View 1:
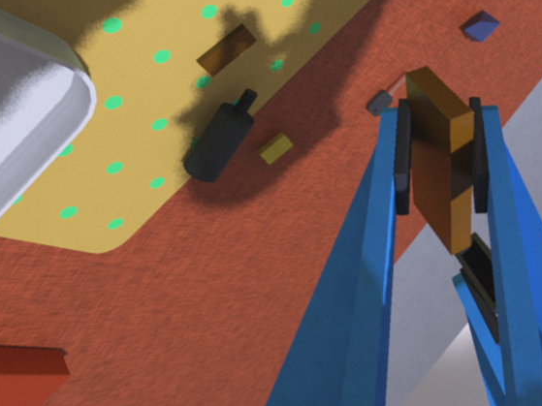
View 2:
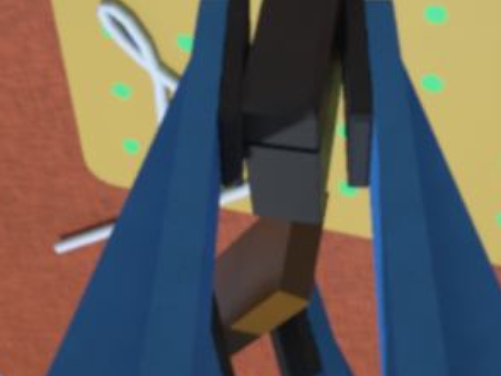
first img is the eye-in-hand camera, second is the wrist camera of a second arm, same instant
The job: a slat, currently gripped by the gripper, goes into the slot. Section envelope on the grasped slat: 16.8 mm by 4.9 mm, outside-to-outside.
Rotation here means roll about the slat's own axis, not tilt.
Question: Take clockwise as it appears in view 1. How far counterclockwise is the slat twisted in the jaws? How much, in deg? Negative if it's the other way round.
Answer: +30
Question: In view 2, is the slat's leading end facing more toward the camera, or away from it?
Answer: Toward
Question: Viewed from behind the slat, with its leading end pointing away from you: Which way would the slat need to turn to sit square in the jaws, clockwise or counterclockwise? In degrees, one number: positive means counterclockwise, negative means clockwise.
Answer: -30
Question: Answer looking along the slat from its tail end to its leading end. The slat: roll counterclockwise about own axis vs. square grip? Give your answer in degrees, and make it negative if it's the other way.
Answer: +30
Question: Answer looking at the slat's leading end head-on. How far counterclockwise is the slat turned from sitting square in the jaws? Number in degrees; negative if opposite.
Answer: -30
